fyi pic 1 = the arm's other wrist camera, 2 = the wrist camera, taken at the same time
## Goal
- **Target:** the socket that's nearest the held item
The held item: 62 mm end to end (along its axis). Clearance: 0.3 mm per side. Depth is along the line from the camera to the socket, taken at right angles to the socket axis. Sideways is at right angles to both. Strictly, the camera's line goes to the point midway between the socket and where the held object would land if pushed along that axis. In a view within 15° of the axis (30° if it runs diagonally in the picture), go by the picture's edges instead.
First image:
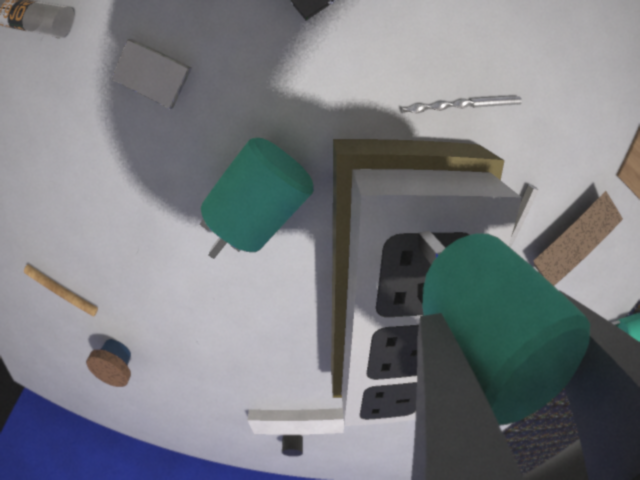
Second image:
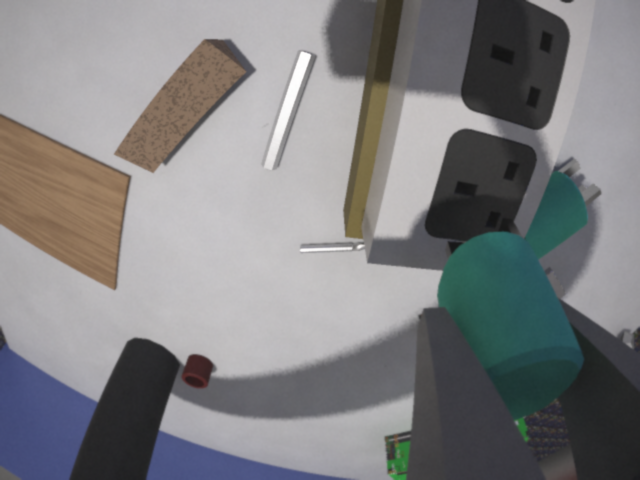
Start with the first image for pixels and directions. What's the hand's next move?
Tilt the held item's back end 7° to the left, pivoting on its tip. Roll it 7° clockwise, as seen from its back end. Shift the held item 11.2 mm to the left and 13.9 mm further from the camera. Then guide it straight in.
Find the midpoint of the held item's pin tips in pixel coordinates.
[445, 260]
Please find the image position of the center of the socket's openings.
[423, 278]
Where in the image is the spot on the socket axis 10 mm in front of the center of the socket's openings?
[430, 293]
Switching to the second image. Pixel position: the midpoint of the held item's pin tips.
[474, 246]
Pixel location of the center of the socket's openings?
[482, 192]
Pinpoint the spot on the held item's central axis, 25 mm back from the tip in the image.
[491, 294]
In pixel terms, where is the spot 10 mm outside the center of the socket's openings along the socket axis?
[493, 204]
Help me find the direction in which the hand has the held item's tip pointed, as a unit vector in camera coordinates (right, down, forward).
[0.13, -0.60, 0.79]
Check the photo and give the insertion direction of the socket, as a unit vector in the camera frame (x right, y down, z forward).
[0.02, -0.55, 0.84]
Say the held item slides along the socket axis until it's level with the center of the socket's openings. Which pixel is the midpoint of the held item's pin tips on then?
[464, 230]
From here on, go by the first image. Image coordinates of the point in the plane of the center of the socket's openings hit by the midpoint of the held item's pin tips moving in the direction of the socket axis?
[435, 243]
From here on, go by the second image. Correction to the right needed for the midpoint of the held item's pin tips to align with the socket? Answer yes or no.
Yes
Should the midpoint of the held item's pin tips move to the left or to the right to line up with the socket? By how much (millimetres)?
15.4 mm right
